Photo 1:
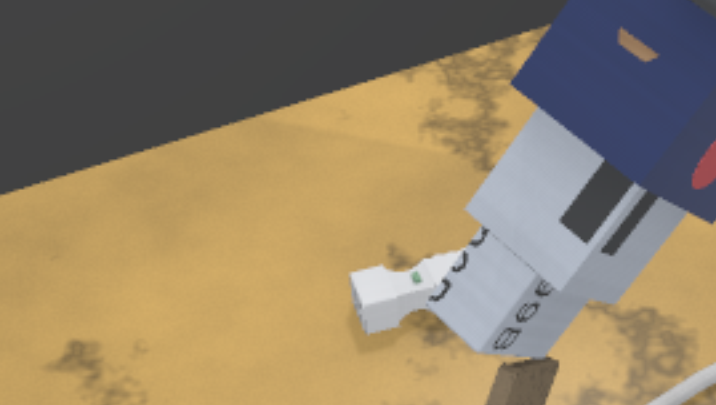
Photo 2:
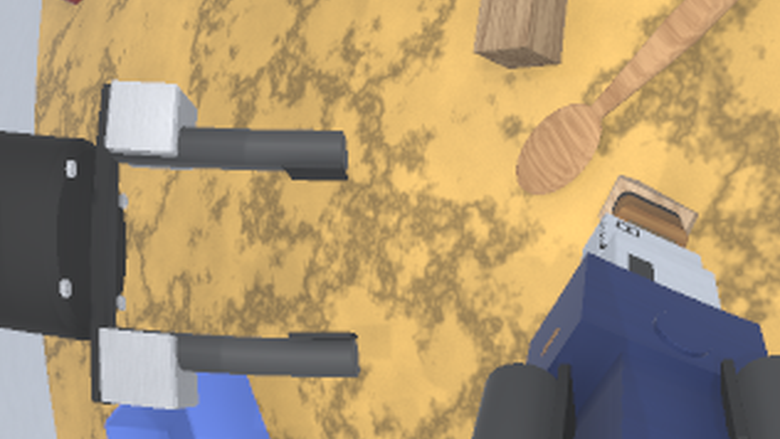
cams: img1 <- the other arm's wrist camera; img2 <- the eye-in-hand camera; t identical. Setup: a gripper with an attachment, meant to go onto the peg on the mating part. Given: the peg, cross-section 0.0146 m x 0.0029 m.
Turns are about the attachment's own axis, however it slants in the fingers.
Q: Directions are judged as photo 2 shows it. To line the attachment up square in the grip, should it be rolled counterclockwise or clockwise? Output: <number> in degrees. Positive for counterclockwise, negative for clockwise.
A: 30
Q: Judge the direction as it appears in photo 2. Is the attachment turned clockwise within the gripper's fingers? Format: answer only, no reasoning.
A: Yes
